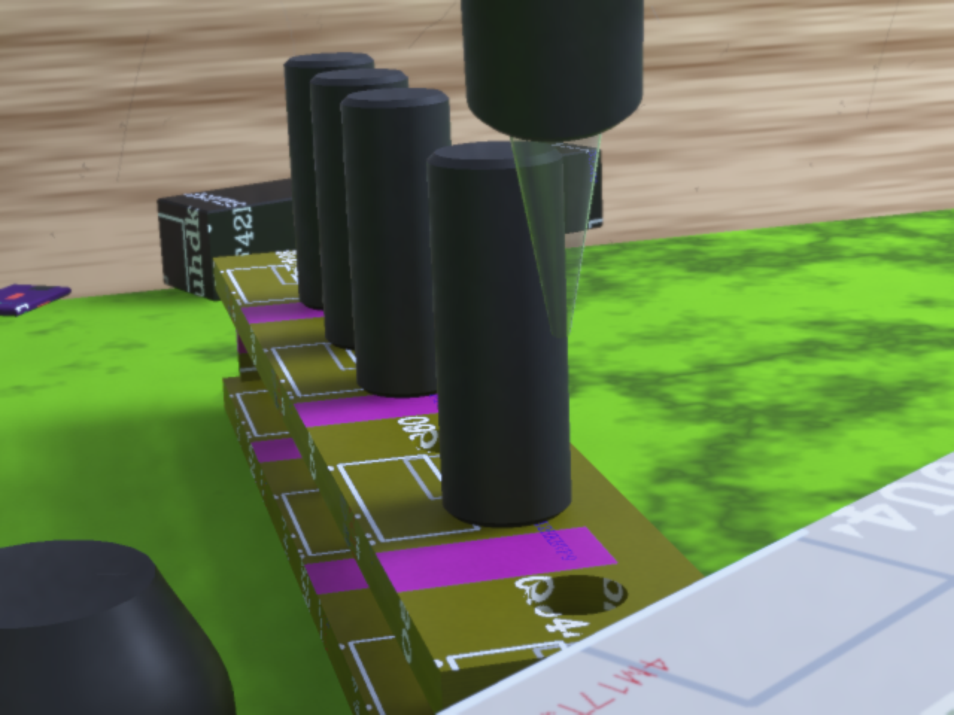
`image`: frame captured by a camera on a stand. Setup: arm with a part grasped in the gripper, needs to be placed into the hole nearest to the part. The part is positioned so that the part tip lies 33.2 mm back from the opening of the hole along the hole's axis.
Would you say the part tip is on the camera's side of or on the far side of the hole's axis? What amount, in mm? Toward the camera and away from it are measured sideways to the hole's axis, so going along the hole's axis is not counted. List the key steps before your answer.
Tip at (561, 332), hole at (576, 594)
Gap along the axis ≈ 33.2 mm
Pushed straight in, it lands at (569, 630)
Its miss has a component of 35.9 px towards the camera
Scale that way ≈ 3.62 px/mm
Offset = 35.9 / 3.62 = 9.9 mm
So: camera's side, 9.9 mm
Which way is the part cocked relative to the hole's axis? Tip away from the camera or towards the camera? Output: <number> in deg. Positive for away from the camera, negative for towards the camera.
21
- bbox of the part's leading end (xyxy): [551, 327, 570, 338]
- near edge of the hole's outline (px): (576, 615)
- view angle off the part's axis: 54°
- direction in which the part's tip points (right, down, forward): [0.05, 0.80, 0.60]
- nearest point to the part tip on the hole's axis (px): (568, 309)
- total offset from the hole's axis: 9.9 mm
